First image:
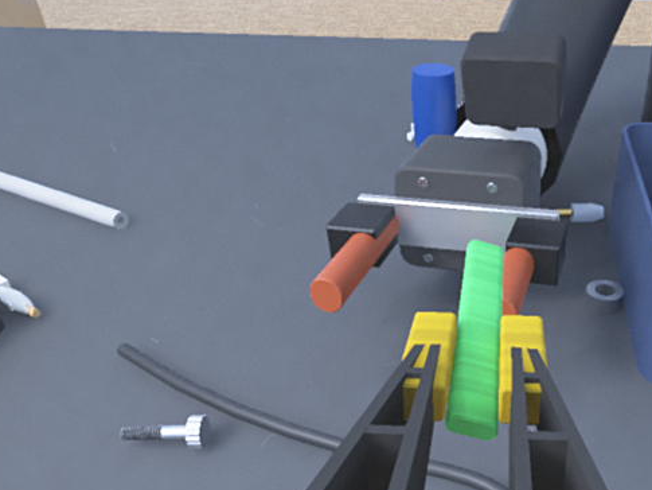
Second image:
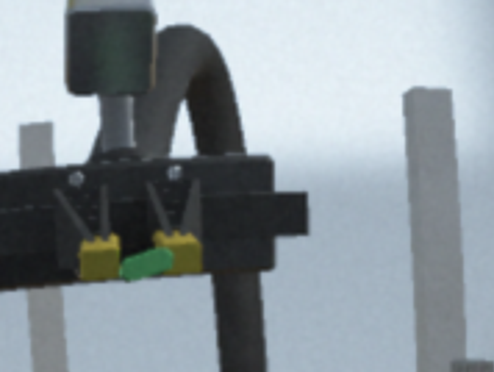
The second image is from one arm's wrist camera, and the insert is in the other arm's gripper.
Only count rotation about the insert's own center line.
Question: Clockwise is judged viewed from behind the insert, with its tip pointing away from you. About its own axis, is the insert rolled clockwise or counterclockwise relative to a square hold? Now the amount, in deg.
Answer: Clockwise, 15 deg

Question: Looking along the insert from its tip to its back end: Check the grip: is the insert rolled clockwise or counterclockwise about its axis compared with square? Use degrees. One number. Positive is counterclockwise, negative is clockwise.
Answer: 15

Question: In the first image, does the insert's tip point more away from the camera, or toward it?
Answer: Away

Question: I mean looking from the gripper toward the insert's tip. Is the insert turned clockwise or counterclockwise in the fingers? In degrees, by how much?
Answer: Clockwise, 15 deg
